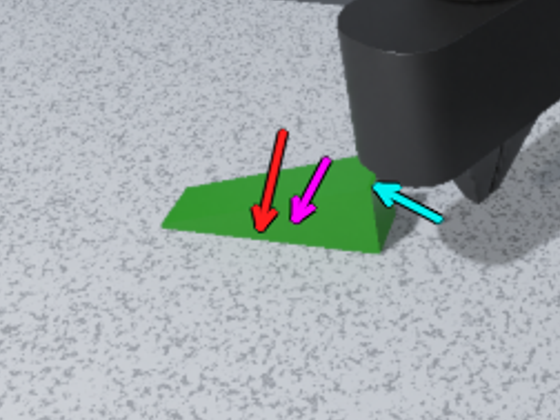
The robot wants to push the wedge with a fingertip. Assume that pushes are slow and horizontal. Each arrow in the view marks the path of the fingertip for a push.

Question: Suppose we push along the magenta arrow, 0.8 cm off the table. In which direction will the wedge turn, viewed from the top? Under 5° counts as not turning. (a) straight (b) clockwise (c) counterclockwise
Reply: c
